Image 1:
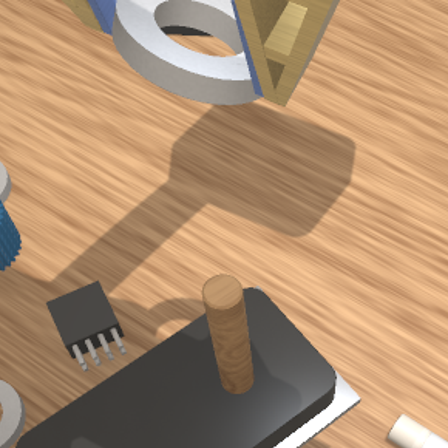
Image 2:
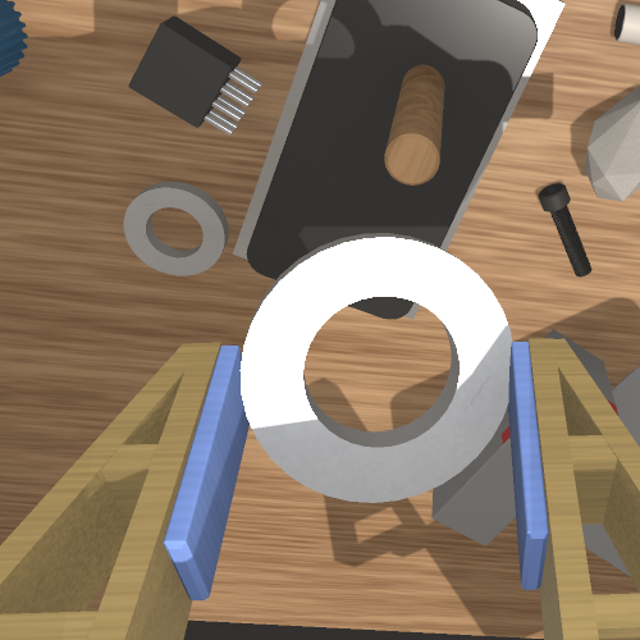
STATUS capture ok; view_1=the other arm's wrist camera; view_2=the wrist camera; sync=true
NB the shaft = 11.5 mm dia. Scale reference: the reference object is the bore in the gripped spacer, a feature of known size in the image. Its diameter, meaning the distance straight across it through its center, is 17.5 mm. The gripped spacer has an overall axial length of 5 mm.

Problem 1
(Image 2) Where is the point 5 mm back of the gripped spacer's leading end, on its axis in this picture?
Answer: [383, 372]

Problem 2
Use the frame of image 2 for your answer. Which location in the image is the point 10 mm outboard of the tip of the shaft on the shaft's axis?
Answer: [409, 178]

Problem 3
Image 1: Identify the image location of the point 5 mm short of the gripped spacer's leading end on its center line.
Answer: [201, 28]

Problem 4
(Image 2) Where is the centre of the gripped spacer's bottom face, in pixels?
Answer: [378, 360]

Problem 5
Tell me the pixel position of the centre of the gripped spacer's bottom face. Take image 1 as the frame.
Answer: [195, 53]

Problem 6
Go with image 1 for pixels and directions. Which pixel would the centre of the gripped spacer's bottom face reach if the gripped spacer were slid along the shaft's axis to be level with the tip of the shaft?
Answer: [230, 280]

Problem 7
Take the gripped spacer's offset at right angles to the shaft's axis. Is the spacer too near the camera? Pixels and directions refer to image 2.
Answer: Yes

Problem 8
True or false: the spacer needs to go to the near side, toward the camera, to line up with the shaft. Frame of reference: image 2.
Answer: False

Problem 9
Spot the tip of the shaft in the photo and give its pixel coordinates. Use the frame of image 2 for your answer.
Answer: [412, 160]

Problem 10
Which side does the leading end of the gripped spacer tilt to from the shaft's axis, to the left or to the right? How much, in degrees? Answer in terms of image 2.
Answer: Left, 8°

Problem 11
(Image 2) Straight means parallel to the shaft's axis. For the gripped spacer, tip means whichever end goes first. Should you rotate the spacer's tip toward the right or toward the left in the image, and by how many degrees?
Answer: Toward the right, 8°

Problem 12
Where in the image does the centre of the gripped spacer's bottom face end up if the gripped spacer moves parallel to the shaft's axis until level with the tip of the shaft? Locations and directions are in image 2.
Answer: [413, 143]

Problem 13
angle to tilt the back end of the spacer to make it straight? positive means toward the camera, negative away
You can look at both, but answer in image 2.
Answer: -22°

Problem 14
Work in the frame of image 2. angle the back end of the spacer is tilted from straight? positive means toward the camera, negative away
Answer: +22°

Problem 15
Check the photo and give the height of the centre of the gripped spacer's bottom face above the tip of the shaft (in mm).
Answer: 78.2 mm

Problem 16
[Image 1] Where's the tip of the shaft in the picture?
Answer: [222, 290]

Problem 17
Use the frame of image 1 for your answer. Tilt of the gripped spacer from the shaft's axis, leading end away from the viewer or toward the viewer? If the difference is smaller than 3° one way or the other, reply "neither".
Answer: Toward

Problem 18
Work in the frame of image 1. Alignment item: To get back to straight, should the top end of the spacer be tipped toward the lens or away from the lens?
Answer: The top end should be tipped 9° toward the lens.
